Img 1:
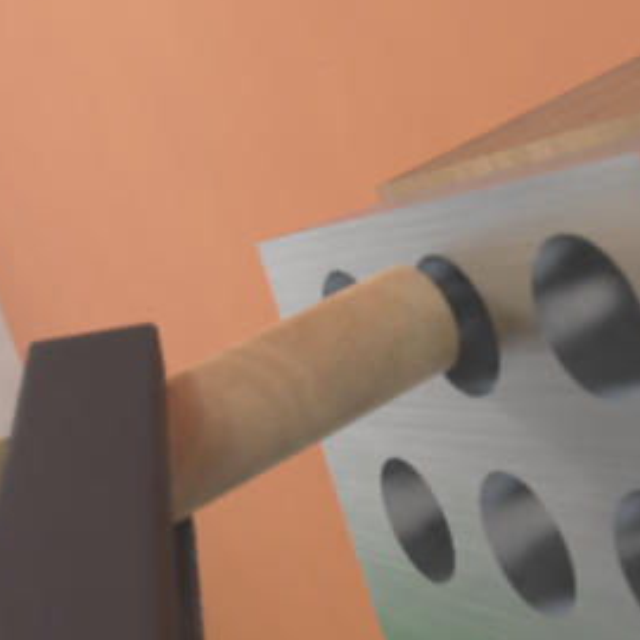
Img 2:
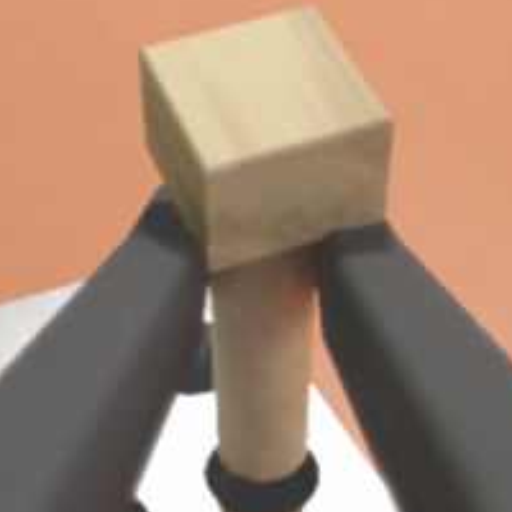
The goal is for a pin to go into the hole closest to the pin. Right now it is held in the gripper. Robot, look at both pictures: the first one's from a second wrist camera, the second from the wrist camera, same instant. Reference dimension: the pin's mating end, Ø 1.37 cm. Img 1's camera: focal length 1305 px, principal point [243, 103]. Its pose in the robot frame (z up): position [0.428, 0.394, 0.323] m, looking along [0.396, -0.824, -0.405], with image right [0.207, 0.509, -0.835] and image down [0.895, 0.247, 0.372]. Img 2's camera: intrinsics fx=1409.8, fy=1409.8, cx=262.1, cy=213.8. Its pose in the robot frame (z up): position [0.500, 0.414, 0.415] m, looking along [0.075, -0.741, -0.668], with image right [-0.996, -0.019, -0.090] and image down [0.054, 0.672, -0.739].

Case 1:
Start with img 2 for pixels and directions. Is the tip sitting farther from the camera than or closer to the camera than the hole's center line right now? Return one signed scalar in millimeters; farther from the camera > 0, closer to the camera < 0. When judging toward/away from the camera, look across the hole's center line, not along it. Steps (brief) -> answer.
Img 2: tip at [262, 441], hole at [262, 472]
Img 1: tip at [418, 318], hole at [453, 325]
Let g be the gap along the axis, d the offset away from img 2's camera, and s the offset to the right in img 2
s ≈ -0.1 mm
In img 2 it looks 4.5 mm out along the axis: 0.65 g + 0.76 d = 4.5
In img 1 it looks 3.5 mm out along the axis: 0.87 g + 0.39 d - 0.29 s = 3.5
Solving: g = 2.2 mm, d = 4.1 mm
So: +4.1
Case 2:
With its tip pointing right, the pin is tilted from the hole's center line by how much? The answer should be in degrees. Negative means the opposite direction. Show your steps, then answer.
Tip at [262, 441]
50 mm back along its center line: [262, 206]
If it were straight, that would be at [272, 169]
The difference has a component of 8.7 px left
At about 8.13 px/mm, that's 8.7 / 8.13 = 1.1 mm
Its tail end leans asin(1.1 / 50) = 1° that way, so its tip points right
So: +1
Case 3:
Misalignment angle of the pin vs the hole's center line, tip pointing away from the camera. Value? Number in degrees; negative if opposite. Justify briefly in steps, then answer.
If it were straight, the pin would be seen about 42° from end-on
It's seen about 34° from end-on
Its tail end leans 42 - 34 = 8° closer to the camera, so its tip points farther from the camera
So: +8
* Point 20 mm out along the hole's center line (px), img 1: [305, 383]
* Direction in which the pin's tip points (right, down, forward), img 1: [0.81, -0.31, 0.50]
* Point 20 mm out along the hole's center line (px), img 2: [265, 375]
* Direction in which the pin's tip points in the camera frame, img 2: [0.00, 0.69, 0.73]
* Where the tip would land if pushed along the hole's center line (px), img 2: [262, 451]
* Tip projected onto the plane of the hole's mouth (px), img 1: [433, 312]
